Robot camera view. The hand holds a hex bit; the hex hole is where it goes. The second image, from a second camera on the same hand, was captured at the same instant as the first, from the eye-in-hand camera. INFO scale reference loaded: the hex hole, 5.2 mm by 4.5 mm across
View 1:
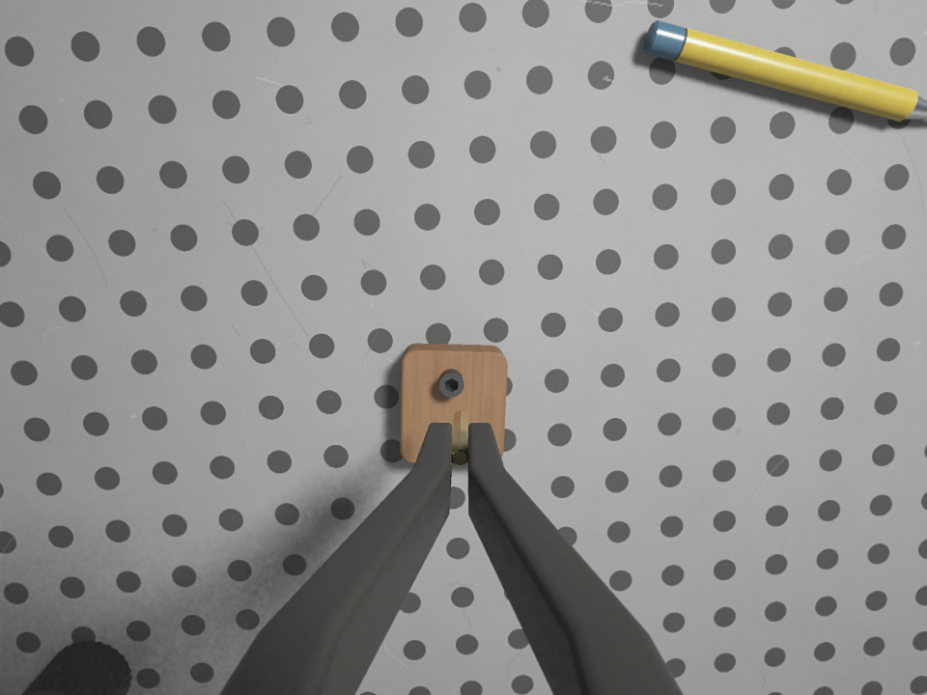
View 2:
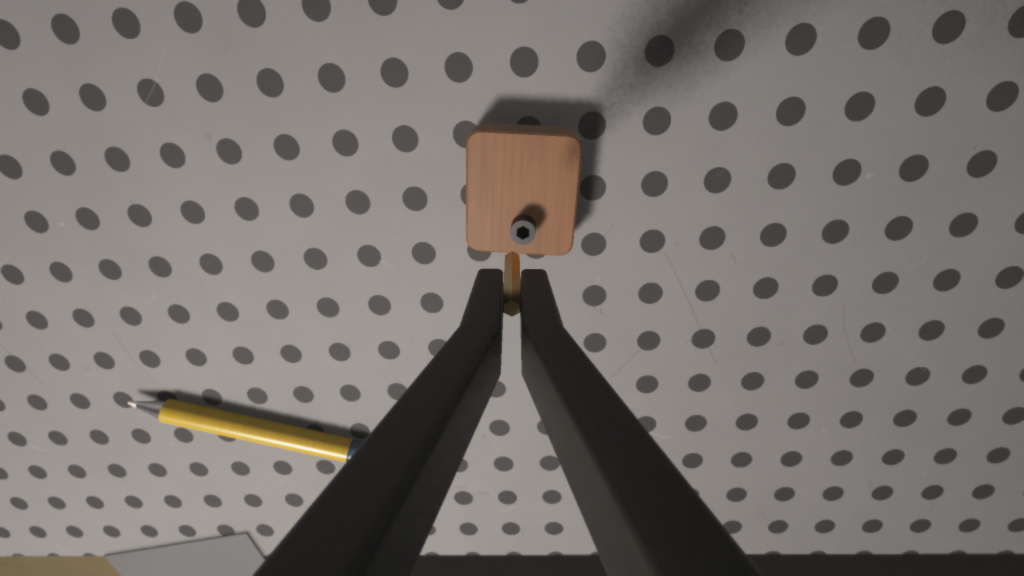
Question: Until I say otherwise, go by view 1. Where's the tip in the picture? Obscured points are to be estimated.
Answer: (461, 416)
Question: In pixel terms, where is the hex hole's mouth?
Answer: (451, 385)
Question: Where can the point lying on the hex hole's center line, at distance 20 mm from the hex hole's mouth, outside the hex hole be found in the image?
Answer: (453, 400)
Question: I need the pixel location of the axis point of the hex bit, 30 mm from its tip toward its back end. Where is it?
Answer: (459, 454)
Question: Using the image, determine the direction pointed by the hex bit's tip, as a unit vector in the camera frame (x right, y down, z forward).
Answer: [0.01, -0.22, 0.97]
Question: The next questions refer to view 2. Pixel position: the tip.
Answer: (512, 258)
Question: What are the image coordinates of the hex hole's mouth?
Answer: (522, 232)
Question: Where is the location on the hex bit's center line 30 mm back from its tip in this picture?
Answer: (511, 303)
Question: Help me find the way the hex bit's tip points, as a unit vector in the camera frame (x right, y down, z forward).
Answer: [0.00, -0.41, 0.91]
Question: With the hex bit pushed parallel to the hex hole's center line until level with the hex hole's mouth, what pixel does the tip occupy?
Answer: (517, 225)
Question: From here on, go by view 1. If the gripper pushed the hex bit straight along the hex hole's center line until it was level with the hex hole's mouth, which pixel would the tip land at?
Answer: (457, 392)
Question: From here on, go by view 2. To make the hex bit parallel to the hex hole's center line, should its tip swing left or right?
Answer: right
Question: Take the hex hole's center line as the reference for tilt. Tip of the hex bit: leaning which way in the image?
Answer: Left
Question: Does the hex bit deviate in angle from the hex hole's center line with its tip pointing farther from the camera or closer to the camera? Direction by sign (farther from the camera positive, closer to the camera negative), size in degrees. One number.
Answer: +2
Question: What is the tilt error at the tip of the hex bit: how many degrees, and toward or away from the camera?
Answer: 2° away from the camera
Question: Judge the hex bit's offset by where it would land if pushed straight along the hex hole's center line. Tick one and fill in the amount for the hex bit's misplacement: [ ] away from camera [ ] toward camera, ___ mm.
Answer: Toward camera, 2 mm
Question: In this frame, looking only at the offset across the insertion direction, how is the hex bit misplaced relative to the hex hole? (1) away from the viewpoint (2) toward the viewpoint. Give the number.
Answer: 2
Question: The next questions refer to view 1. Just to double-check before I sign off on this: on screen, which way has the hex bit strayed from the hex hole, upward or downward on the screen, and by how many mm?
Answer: Downward, 3 mm
